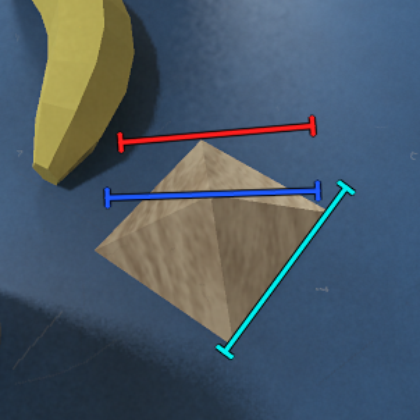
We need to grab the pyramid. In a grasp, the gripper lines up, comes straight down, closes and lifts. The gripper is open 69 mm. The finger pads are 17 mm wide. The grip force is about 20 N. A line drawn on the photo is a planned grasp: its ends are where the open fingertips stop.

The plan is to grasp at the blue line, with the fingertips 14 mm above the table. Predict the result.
It slips out of the fingers as they lift.
